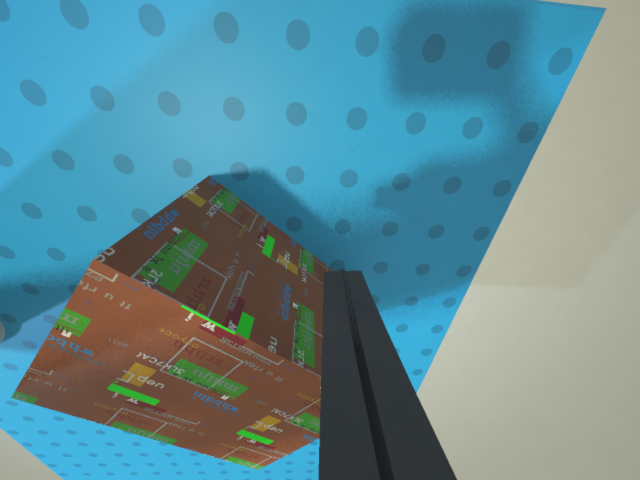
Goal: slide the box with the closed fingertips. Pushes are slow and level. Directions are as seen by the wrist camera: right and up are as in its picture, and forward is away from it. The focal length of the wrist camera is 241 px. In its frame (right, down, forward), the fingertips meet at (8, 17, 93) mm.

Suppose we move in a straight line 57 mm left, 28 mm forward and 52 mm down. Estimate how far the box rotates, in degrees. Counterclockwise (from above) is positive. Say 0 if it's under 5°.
0

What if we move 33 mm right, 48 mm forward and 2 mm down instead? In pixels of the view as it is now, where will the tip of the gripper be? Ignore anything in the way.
(390, 272)

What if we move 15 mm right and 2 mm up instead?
(379, 278)

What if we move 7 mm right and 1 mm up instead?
(359, 280)

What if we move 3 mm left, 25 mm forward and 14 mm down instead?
(331, 303)

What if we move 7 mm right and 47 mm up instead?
(358, 160)

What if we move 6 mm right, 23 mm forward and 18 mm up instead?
(349, 237)

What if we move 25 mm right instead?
(405, 282)
